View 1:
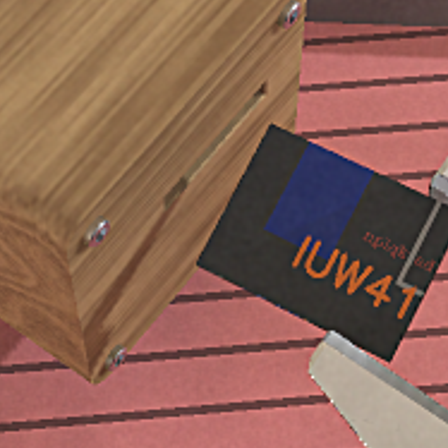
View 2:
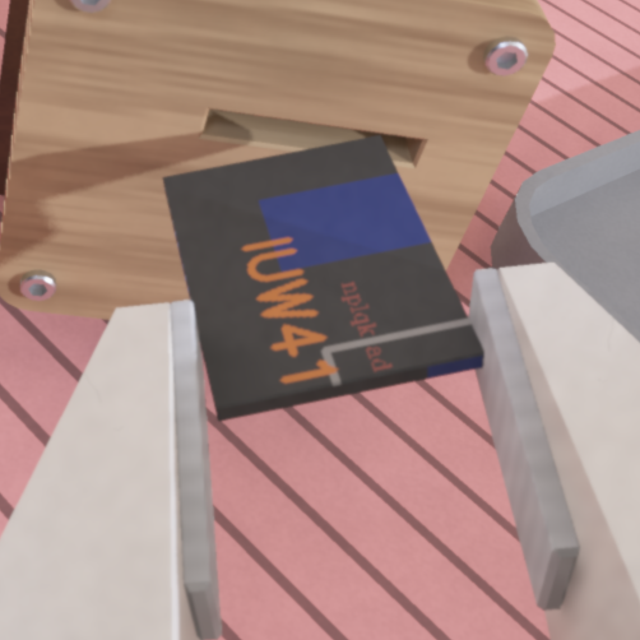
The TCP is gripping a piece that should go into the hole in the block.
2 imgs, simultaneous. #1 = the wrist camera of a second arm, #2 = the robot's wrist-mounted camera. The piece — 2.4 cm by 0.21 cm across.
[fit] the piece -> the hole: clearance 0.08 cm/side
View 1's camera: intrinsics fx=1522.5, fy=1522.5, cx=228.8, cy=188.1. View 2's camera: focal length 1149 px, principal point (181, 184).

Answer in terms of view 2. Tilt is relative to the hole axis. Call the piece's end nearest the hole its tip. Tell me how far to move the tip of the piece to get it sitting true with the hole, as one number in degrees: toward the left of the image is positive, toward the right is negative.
-7°
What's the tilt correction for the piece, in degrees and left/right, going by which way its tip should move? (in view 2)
7° right
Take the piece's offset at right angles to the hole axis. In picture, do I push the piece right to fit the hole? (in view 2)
Yes
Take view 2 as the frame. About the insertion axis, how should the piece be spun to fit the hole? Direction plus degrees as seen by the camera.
CW 18°
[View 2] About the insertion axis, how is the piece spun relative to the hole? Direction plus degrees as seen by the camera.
CCW 18°
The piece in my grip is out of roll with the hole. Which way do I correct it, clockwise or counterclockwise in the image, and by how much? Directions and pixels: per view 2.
Clockwise, by 18°.
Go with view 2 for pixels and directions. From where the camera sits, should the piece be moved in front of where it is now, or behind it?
behind
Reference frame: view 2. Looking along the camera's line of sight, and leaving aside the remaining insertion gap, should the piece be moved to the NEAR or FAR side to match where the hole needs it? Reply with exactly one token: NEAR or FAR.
FAR
